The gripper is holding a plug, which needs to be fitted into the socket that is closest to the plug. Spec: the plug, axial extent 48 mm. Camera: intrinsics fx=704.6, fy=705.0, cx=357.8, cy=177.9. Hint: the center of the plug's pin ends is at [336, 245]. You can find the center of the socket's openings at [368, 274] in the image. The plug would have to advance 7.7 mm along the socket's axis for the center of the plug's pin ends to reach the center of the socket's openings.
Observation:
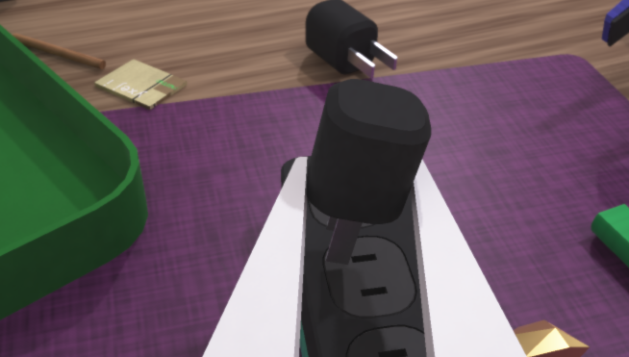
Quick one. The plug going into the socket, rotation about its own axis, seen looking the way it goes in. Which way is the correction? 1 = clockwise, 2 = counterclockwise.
2
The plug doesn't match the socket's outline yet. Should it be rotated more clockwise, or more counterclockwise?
It should be rotated more counterclockwise.
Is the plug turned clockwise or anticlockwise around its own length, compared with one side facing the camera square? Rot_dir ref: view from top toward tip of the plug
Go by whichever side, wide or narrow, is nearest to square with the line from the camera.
anticlockwise
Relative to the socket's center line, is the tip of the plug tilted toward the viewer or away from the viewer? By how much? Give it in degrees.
toward, 3.0°
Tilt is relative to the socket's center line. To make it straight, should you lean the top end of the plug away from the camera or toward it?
toward
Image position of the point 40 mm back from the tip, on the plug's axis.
[373, 131]
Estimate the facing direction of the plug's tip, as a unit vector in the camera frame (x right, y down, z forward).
[-0.24, 0.76, 0.60]
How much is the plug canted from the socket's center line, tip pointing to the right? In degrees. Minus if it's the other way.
-10.5
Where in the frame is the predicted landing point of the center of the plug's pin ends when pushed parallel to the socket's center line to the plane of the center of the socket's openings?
[335, 264]
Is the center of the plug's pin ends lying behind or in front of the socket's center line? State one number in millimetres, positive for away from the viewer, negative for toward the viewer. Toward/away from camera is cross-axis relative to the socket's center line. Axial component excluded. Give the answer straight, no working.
2.7
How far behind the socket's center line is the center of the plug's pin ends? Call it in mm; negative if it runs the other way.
2.7
